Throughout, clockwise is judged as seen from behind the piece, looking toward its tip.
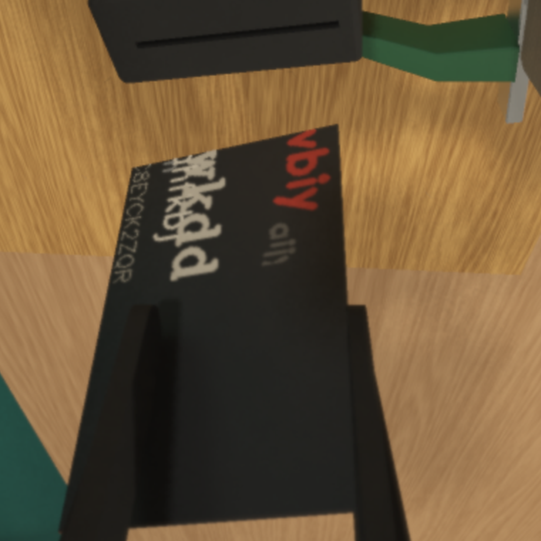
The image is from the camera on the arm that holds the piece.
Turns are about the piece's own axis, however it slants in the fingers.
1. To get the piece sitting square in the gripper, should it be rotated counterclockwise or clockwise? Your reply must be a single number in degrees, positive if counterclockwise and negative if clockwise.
-17
